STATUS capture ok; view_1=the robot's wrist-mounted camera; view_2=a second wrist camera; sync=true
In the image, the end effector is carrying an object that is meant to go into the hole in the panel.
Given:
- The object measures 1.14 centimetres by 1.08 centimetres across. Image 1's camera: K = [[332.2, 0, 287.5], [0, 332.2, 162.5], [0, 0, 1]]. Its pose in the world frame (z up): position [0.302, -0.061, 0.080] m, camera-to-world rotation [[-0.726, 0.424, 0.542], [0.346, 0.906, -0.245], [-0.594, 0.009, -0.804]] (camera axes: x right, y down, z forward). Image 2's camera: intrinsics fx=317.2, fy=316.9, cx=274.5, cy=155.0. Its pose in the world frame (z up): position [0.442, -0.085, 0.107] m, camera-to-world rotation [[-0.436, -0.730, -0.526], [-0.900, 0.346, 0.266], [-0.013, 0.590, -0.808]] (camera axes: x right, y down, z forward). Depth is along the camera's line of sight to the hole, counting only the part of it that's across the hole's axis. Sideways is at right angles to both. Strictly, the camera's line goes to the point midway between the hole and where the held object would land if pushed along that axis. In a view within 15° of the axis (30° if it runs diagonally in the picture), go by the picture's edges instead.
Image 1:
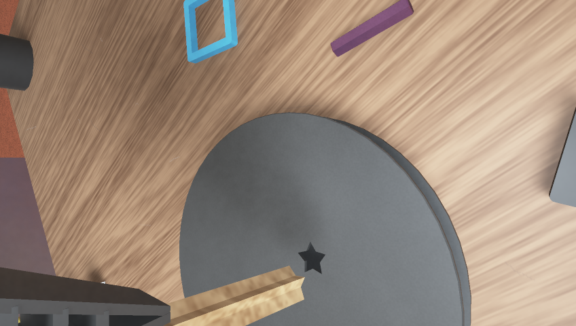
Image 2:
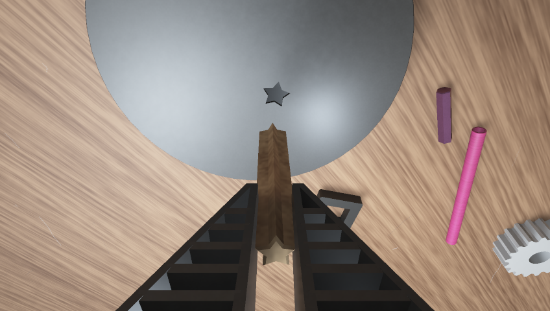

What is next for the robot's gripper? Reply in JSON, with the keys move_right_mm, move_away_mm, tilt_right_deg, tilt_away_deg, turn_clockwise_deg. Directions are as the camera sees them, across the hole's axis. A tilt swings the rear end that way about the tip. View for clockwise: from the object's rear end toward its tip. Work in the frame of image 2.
{"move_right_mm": 0.9, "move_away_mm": -7.9, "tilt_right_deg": -2, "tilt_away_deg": 5, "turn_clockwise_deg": 11}
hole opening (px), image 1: (311, 259)
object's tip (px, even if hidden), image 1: (294, 283)
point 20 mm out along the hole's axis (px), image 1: (281, 272)
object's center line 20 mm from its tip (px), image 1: (248, 301)
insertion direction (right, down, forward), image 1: [0.59, -0.01, 0.80]
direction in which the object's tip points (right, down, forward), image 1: [0.67, 0.02, 0.75]
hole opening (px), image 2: (275, 94)
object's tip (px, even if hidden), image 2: (272, 134)
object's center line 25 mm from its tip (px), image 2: (273, 165)
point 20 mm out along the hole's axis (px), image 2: (275, 115)
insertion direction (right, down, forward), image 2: [0.01, -0.59, 0.81]
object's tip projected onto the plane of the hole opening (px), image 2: (273, 109)
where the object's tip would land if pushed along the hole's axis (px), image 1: (329, 265)

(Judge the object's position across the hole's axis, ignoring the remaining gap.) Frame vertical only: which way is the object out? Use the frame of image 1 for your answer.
Toward the bottom

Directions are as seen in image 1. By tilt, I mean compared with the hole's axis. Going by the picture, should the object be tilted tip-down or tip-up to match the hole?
tip-up

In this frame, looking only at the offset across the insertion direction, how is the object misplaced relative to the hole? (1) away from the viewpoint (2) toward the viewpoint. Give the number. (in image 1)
2

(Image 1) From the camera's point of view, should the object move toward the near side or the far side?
Toward the far side.
